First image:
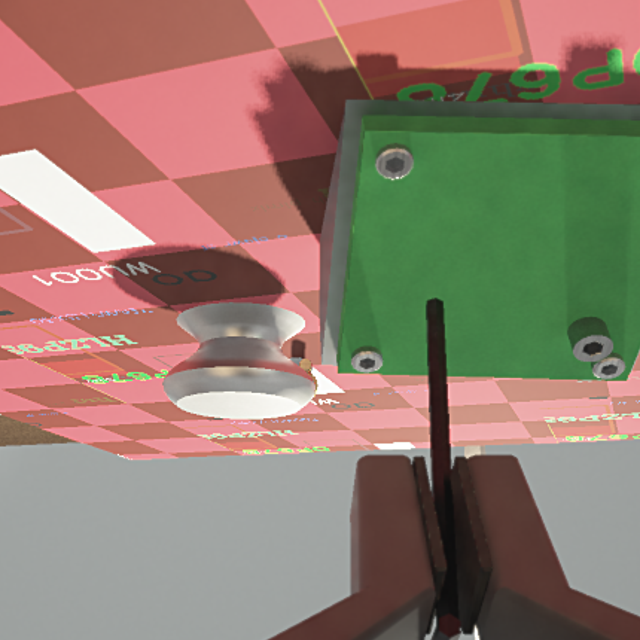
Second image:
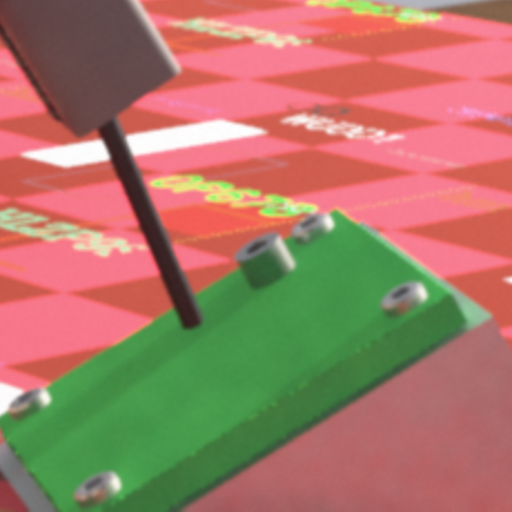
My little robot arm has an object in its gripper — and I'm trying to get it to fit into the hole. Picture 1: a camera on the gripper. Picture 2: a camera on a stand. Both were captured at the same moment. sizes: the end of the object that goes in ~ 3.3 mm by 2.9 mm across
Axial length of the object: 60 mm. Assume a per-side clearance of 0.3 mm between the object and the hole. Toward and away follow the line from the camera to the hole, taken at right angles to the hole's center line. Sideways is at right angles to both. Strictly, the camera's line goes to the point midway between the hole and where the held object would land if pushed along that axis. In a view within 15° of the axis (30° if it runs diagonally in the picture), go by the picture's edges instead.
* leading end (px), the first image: (434, 303)
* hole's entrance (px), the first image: (593, 348)
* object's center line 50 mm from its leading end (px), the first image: (445, 572)
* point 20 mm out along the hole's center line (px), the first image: (621, 432)
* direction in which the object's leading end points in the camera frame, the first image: [0.12, -0.72, 0.68]
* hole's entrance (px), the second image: (256, 246)
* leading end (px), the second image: (194, 324)
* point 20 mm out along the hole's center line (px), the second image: (191, 131)
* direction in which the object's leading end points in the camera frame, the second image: [0.36, 0.88, 0.31]
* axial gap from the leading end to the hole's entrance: 6 mm
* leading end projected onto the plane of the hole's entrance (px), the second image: (213, 359)
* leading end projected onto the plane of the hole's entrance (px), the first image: (430, 281)
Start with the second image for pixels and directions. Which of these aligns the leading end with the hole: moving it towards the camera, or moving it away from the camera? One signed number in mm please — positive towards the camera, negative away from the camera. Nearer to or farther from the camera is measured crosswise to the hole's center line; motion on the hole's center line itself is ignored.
-35
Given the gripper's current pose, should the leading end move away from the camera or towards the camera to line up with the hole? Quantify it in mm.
away, 35 mm
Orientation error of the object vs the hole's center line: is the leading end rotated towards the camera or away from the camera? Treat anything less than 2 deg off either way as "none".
away
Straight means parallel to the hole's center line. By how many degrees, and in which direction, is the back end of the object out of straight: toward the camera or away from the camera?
4.0°, toward the camera
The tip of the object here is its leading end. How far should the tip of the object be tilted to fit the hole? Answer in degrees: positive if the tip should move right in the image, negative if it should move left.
+6.1°
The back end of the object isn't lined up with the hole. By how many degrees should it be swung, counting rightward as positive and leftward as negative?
-6.1°
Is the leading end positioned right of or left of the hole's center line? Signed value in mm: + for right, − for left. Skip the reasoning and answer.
-13
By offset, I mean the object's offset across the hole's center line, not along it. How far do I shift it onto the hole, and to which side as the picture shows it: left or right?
13 mm to the right
